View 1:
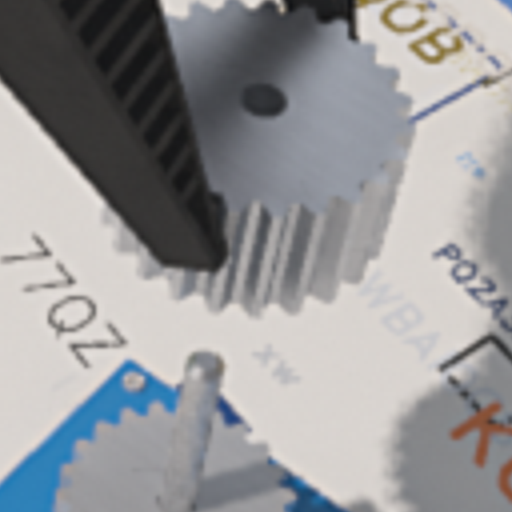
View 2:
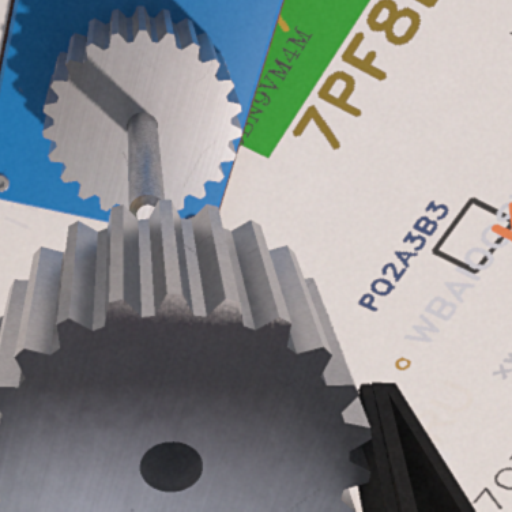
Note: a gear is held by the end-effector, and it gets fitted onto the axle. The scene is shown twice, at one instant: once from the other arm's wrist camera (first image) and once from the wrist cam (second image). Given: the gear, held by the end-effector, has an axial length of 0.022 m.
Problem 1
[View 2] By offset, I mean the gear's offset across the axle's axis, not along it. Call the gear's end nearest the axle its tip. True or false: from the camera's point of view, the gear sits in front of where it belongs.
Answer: True
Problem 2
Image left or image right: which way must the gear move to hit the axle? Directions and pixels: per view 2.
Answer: Image left
